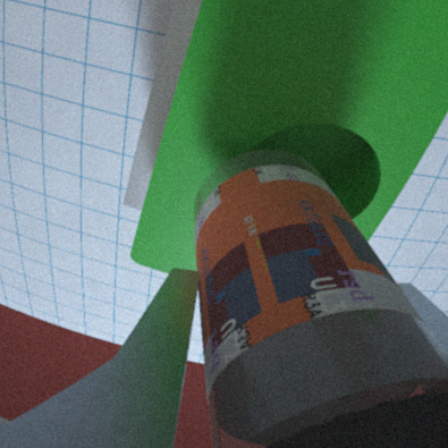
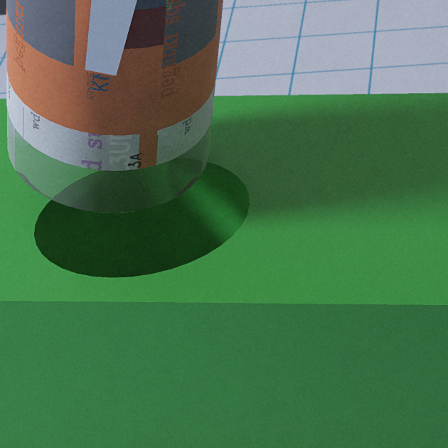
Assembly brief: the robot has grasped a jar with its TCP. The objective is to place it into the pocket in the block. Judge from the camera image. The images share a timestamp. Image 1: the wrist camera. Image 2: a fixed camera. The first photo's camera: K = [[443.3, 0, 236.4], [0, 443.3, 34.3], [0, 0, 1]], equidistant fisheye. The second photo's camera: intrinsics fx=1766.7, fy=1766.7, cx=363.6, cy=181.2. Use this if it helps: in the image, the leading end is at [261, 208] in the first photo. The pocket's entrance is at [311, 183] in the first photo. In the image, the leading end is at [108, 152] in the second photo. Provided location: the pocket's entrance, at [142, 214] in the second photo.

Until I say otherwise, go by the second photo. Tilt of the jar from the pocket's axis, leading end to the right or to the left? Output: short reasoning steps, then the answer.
Leading end at [108, 152]
10 mm back along its center line: [110, 115]
If it were straight, that would be at [99, 110]
The difference has a component of 9.4 px to the right
At about 4.94 px/mm, that's 9.4 / 4.94 = 1.9 mm
Its tail end leans asin(1.9 / 10) = 11° that way, so its leading end points to the left
So: Left

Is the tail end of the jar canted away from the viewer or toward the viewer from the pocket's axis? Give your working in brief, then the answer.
Leading end at [108, 152]
10 mm back along its center line: [110, 115]
If it were straight, that would be at [99, 110]
The difference has a component of 4.8 px toward the viewer
At about 2.33 px/mm, that's 4.8 / 2.33 = 2.1 mm
Its tail end leans asin(2.1 / 10) = 12° that way, so its leading end points away from the viewer
So: Toward

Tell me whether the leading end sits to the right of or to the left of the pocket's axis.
Left

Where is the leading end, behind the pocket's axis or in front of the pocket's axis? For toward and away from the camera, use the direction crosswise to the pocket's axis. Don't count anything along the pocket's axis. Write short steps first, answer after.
The second photo: leading end at [108, 152], pocket at [142, 214]
The first photo: leading end at [261, 208], pocket at [311, 183]
Let g be the gap along the axis, d the offset away from the second photo's camera, and s the offset to the right in the second photo
s ≈ -4.1 mm
In the second photo it looks 14.0 mm out along the axis: 0.85 g + 0.53 d = 14.0
In the first photo it looks -15.9 mm across the axis (right is positive): -1.0 d + 0.1 s = -15.9
Solving: g = 6.8 mm, d = 15.5 mm
So: Behind
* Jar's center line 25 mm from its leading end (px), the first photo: [277, 255]
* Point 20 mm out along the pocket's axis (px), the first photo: [316, 226]
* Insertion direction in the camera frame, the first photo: [0.08, -0.33, 0.94]
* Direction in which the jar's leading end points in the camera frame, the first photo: [-0.12, -0.13, 0.98]
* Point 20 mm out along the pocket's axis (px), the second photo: [124, 129]
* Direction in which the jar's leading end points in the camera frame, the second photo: [-0.13, 0.75, 0.65]
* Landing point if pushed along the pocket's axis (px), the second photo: [114, 180]
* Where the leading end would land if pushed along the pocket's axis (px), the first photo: [262, 194]
